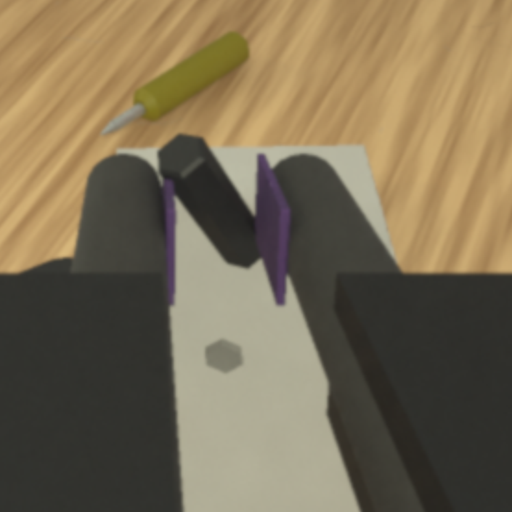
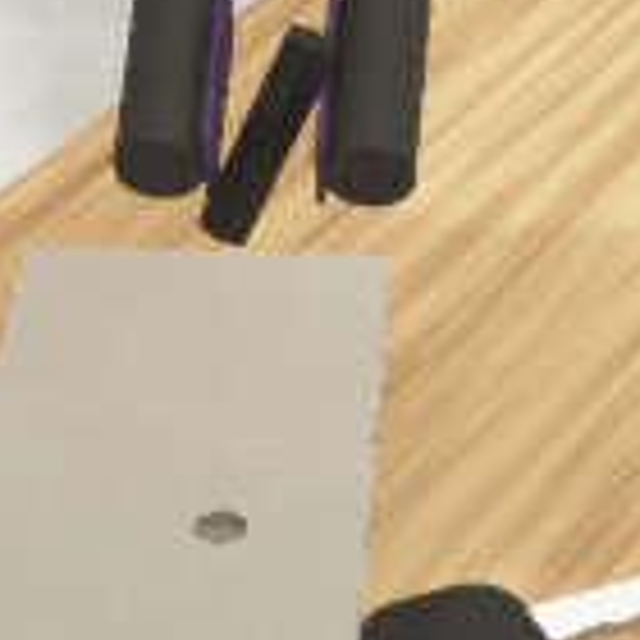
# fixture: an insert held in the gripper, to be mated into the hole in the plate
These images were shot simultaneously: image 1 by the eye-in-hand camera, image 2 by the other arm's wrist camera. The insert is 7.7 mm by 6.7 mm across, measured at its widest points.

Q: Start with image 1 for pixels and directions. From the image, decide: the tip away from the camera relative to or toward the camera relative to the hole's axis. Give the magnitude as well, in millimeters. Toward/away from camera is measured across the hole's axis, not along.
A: 8.8 mm toward
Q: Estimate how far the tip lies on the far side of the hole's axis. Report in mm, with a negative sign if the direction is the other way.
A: -8.8
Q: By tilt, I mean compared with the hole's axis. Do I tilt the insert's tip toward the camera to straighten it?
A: Yes.
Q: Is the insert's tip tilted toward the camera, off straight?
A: No.
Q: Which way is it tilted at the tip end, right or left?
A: right
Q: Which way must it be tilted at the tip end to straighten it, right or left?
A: left
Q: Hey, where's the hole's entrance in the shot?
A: (223,355)
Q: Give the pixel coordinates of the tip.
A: (246,249)
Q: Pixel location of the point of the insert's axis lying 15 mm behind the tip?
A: (212,200)
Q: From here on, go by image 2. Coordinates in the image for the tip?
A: (220,232)
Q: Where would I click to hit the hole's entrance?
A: (220,527)
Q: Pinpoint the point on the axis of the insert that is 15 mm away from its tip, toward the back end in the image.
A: (271,128)
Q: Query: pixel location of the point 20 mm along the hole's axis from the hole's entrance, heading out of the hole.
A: (218,406)
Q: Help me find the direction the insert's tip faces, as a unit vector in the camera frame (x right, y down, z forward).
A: [-0.40, 0.70, 0.59]
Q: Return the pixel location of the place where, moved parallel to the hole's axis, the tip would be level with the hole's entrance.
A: (224,488)
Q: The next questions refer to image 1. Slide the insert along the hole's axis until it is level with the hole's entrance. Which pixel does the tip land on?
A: (229,395)
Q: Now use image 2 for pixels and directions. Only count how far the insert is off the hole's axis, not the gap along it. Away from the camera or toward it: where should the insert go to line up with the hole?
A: Toward it
